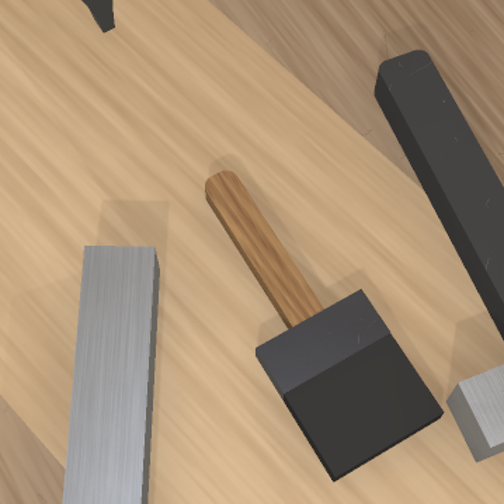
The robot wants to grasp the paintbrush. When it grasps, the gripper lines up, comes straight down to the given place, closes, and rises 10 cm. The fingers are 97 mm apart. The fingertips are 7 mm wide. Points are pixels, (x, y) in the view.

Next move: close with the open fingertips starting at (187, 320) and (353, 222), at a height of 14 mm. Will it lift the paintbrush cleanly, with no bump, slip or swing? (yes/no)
no
